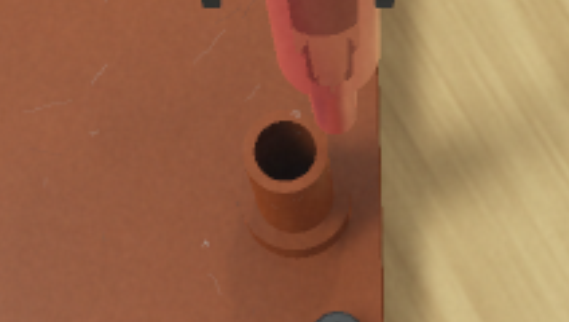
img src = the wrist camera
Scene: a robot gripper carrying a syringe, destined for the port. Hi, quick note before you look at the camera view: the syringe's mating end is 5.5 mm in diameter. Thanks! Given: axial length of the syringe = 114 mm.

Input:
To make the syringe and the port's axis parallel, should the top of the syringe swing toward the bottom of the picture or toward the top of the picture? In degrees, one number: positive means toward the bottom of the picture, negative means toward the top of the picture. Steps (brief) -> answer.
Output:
Bottom at (335, 114)
30 mm back along its center line: (325, 26)
If it were straight, that would be at (325, 26)
The difference has a component of 0.0 px toward the bottom of the picture
At about 10.59 px/mm, that's 0.0 / 10.59 = 0.0 mm
Its top leans asin(0.0 / 30) = 0° that way
Answer: 0
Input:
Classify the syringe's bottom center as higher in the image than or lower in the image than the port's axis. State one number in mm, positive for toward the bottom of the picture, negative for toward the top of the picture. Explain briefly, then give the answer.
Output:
Bottom at (335, 114), port at (285, 150)
Gap along the axis ≈ 2.9 mm
Pushed straight in, it lands at (336, 121)
Its miss has a component of 28.4 px toward the top of the picture
Scale that way ≈ 9.08 px/mm
Offset = 28.4 / 9.08 = 3.1 mm
Answer: -3.1
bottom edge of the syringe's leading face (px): (335, 134)
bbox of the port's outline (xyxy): [254, 120, 316, 181]
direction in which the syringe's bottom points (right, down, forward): [0.05, 0.31, 0.95]
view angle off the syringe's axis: 15 degrees
